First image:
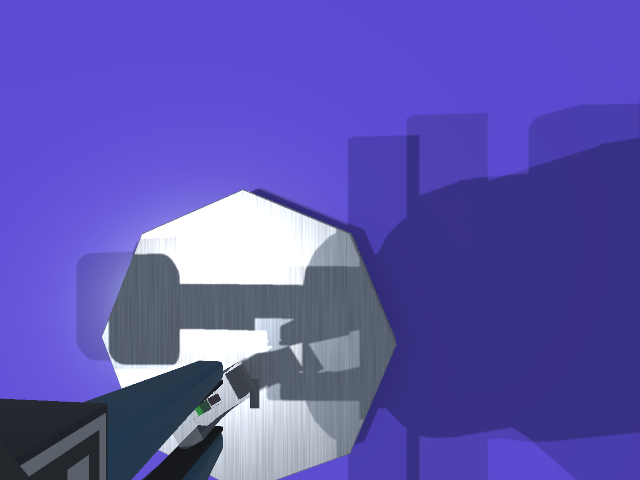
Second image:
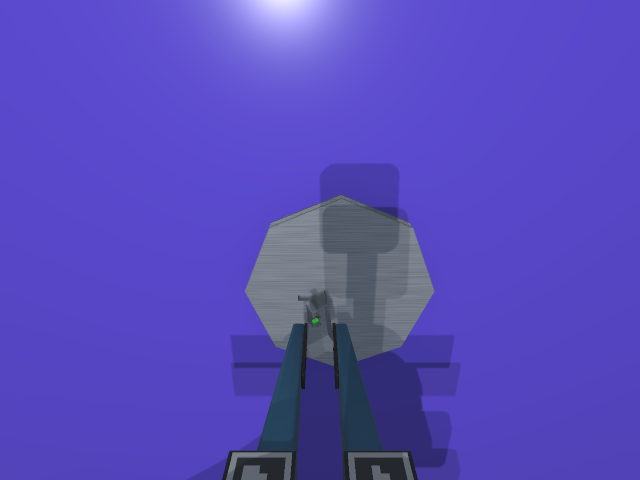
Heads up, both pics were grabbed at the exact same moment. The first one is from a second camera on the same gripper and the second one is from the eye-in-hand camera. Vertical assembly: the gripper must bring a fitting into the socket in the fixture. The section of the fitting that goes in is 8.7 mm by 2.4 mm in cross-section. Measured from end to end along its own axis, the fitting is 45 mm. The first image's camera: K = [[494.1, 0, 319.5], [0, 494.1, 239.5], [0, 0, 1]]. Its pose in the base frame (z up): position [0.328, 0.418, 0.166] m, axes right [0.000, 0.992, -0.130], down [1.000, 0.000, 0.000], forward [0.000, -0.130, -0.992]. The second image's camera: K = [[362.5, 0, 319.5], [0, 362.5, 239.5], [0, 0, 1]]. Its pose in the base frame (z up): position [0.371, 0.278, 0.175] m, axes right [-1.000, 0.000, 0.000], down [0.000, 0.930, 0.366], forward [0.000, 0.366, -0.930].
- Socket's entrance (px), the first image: (254, 393)
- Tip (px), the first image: (246, 376)
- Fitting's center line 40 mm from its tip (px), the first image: (191, 417)
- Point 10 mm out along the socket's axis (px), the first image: (246, 403)
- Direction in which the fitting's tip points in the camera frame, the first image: [0.19, 0.02, 0.98]
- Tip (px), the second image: (318, 295)
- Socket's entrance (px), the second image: (306, 298)
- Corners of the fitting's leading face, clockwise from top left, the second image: (310, 297), (323, 290), (326, 293), (312, 301)
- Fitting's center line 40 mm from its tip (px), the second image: (320, 339)
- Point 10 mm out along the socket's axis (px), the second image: (306, 308)
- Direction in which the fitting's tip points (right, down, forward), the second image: [-0.02, -0.31, 0.95]
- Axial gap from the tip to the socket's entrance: 1.4 mm
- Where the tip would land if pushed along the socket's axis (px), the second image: (318, 294)
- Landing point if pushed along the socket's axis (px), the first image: (247, 375)
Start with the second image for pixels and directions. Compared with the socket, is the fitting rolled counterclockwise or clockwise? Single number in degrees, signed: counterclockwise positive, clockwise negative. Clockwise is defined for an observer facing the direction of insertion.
31
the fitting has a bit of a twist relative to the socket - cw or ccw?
ccw
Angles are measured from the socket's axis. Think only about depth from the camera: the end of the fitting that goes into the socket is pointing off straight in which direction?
Away from the camera
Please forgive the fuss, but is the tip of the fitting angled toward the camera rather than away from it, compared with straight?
No
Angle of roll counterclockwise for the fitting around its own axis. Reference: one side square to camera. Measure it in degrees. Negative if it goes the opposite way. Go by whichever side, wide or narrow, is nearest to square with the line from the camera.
29
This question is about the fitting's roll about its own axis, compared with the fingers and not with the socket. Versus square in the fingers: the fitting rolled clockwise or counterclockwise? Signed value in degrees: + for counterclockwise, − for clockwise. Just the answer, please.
31
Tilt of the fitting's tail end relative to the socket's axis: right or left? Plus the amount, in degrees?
Right, 1°
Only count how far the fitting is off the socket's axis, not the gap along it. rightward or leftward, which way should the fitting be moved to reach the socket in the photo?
leftward
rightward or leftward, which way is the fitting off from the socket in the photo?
rightward
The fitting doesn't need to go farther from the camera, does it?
Yes, it does.
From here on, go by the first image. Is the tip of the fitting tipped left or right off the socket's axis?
Right
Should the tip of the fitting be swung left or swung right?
It should be swung left.
